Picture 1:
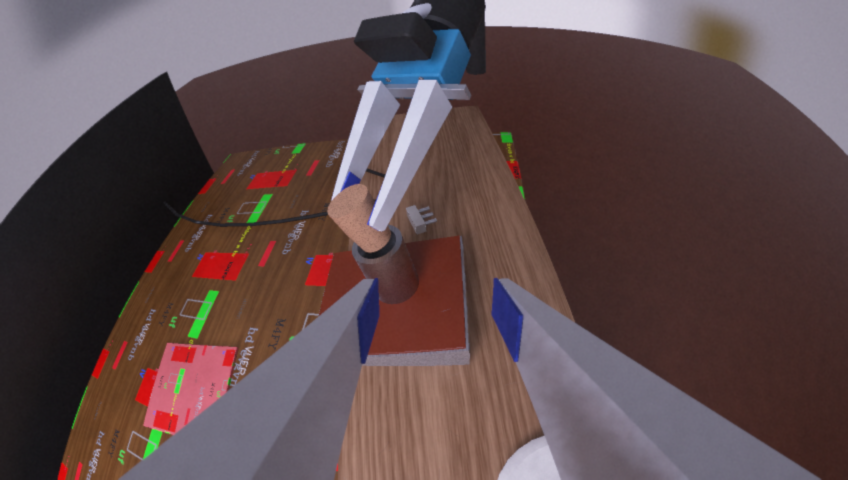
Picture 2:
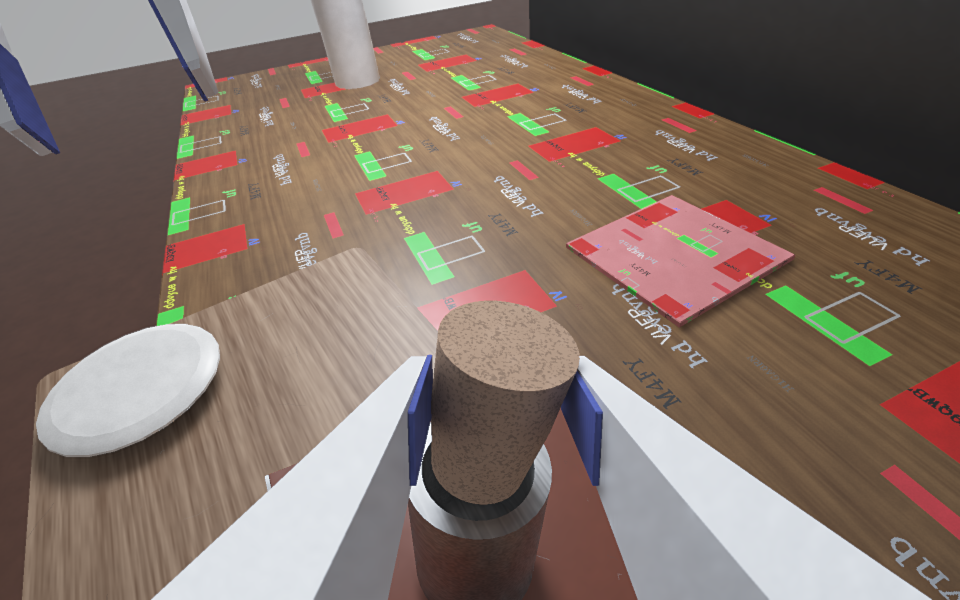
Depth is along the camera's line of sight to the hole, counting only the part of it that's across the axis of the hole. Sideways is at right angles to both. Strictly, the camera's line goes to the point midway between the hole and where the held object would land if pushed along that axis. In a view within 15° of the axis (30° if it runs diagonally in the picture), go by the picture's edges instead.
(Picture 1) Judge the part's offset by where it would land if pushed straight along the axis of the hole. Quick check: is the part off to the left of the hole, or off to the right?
It's off to the right.
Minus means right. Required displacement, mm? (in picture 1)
1.1 mm
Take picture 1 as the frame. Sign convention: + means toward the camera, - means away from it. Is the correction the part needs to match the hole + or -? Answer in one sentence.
The correction is +.
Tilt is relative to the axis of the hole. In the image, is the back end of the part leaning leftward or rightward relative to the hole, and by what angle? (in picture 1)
Leftward, 9°
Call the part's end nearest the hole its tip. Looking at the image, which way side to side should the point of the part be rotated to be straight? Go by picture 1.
Left
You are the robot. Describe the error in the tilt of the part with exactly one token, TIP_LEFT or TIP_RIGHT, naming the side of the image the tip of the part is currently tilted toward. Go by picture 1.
TIP_RIGHT
